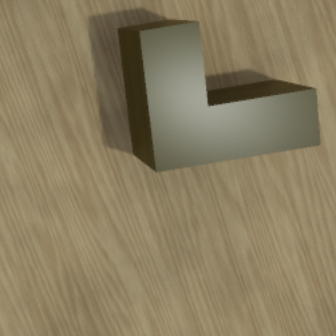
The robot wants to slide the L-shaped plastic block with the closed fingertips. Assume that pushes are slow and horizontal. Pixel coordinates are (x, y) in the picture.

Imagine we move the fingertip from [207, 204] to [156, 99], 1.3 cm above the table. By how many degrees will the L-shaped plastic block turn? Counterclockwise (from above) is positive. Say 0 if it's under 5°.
-33
